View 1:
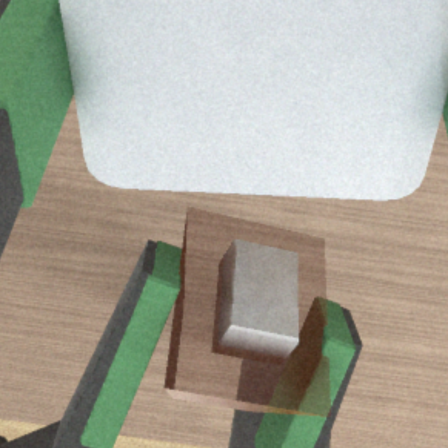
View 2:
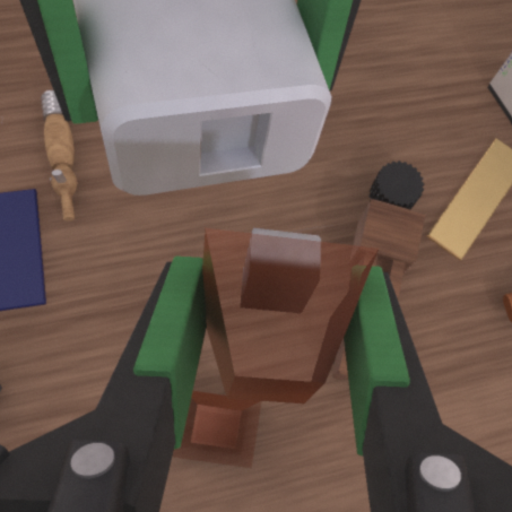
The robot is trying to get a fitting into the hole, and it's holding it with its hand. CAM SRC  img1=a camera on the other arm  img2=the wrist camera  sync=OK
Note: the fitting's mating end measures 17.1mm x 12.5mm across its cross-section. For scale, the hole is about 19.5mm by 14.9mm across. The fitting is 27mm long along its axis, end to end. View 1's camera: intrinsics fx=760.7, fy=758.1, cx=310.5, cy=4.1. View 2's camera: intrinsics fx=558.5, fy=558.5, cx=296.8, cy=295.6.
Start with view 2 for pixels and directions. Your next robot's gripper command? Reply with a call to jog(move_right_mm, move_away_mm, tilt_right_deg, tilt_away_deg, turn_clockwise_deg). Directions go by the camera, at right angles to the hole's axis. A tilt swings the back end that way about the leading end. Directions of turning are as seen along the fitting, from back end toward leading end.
jog(-2.7, 8.8, 18, 5, -1)

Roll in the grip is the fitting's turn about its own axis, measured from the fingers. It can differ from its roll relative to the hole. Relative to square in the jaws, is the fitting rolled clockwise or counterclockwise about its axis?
Clockwise

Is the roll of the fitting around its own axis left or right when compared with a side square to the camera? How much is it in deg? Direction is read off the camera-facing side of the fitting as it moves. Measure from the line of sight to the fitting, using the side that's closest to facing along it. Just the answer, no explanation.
Right, 7.8 deg
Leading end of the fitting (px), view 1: (266, 286)
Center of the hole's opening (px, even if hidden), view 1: (276, 124)
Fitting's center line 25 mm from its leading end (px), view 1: (219, 352)
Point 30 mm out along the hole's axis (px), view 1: (267, 235)
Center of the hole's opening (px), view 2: (234, 146)
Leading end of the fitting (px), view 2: (279, 251)
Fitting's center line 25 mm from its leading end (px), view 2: (273, 377)
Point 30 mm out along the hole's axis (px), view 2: (269, 263)
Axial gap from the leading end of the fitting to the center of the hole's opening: 32 mm
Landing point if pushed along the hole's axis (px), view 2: (238, 119)
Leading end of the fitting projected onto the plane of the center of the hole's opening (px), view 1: (276, 170)
